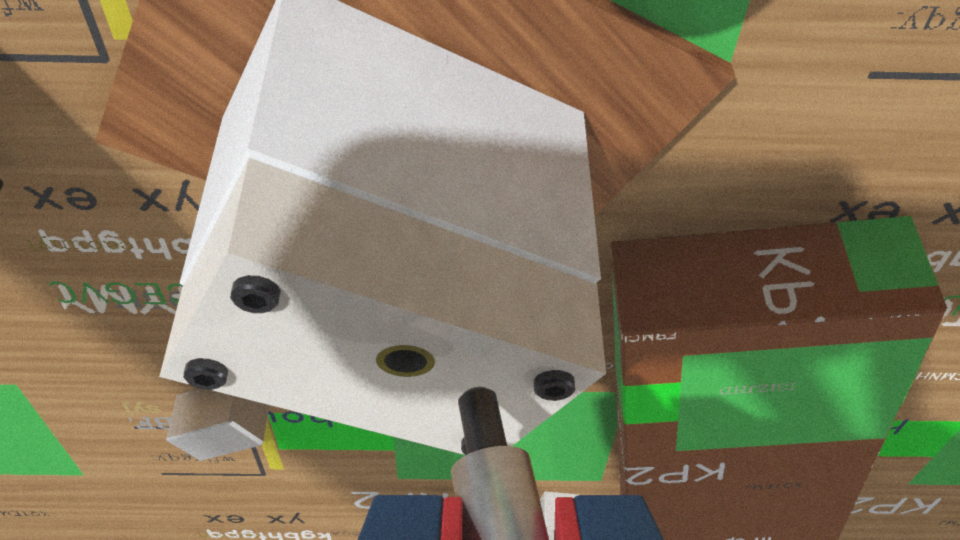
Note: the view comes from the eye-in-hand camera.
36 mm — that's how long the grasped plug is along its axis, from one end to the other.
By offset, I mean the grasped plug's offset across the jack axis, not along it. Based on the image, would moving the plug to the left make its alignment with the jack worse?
No
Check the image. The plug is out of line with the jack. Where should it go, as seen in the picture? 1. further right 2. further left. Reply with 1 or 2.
2
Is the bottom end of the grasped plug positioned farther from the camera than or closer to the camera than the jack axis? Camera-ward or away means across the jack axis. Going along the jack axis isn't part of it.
Closer
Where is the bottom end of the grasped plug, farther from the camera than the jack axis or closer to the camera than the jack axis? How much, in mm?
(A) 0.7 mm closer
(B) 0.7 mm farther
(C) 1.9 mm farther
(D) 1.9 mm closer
A
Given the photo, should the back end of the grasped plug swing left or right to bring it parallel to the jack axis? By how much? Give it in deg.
10.3° left
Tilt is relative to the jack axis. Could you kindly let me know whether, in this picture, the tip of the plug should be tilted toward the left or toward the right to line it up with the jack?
The tip should be tilted toward the right.
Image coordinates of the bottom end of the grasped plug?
(476,393)
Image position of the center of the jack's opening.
(405,361)
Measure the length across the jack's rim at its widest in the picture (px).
43
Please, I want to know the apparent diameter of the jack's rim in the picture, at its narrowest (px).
23
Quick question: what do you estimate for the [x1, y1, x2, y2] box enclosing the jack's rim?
[384, 349, 426, 372]
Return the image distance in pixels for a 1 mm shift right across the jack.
7.0
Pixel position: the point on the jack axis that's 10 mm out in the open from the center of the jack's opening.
(401,423)
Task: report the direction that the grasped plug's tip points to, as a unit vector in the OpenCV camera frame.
[-0.18, -0.78, 0.60]
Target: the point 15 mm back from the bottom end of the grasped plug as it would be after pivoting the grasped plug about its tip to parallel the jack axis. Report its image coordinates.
(475,494)
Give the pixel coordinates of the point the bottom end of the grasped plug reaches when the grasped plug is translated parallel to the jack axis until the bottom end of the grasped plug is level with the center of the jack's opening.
(476,360)
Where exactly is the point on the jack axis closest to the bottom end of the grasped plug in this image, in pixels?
(403,394)
